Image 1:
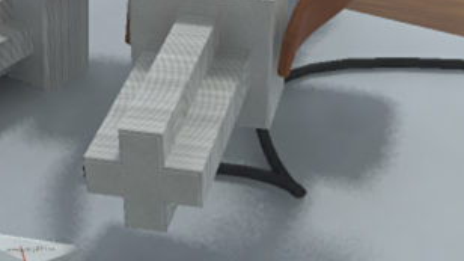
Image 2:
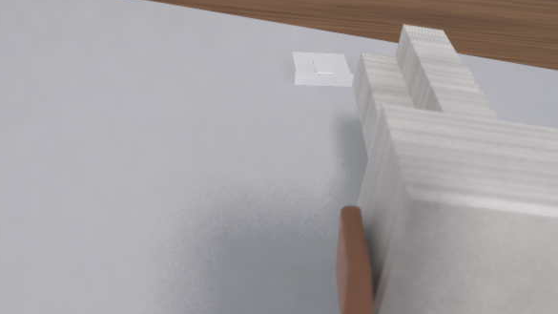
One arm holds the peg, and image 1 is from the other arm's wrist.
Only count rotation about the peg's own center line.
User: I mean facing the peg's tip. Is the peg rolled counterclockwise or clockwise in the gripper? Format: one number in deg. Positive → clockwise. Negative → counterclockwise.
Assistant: -7
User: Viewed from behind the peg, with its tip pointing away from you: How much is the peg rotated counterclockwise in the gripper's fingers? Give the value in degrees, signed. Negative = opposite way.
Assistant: -7
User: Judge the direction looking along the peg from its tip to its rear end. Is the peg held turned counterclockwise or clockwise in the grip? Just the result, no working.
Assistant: counterclockwise
